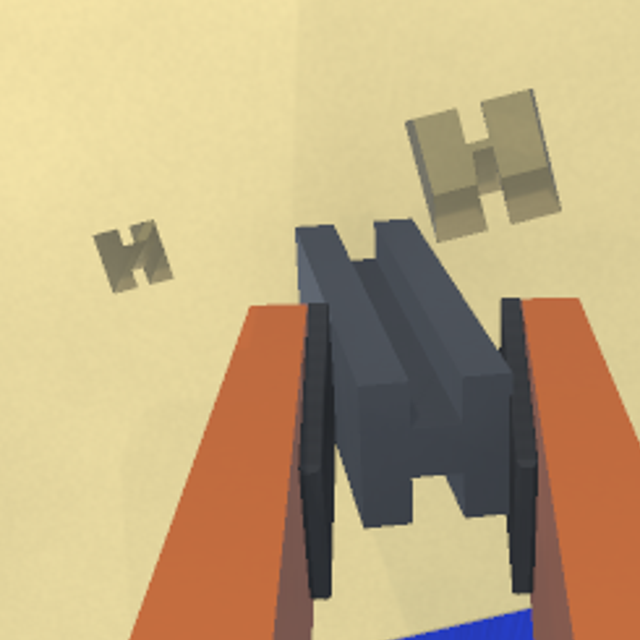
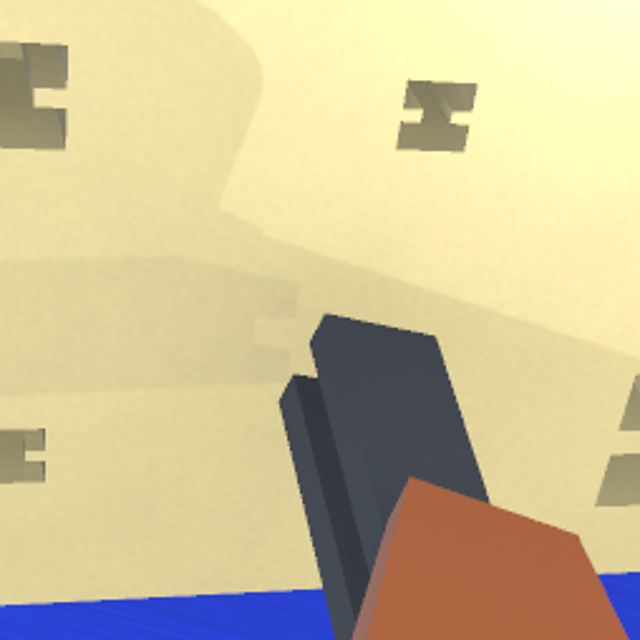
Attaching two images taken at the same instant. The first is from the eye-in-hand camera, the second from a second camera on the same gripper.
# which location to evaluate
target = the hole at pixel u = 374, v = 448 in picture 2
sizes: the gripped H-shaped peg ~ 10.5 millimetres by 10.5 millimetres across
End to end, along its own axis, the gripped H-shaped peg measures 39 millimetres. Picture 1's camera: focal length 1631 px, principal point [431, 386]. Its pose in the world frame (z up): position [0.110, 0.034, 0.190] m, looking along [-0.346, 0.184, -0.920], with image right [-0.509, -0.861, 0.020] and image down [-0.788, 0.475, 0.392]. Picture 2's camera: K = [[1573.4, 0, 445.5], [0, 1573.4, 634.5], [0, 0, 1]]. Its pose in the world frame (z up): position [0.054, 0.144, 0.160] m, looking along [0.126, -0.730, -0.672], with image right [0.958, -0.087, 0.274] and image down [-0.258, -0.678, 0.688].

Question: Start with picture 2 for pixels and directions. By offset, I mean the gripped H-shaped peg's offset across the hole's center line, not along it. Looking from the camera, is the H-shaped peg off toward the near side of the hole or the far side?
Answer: Near side
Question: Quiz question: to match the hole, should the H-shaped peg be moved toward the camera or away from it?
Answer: Away from it
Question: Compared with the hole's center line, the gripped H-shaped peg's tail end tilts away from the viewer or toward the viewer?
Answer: away
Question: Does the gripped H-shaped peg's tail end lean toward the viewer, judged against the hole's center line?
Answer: no
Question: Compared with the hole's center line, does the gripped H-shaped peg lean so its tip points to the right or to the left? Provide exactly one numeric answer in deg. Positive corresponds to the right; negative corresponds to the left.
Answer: 4.8
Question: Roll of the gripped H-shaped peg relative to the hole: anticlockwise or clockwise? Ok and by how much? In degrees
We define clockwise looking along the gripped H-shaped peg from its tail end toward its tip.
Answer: clockwise, 13.4°
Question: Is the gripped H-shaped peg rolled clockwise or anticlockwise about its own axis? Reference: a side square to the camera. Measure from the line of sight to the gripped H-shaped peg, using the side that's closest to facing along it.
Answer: clockwise
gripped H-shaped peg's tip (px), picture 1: [356, 279]
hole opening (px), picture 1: [484, 167]
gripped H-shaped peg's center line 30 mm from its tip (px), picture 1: [413, 401]
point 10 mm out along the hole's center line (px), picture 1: [489, 198]
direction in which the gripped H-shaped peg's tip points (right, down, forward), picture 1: [-0.18, -0.36, 0.92]
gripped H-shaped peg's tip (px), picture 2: [356, 368]
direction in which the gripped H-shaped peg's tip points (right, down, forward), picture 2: [-0.23, -0.80, 0.56]
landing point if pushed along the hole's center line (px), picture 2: [339, 328]
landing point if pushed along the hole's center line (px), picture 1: [357, 256]
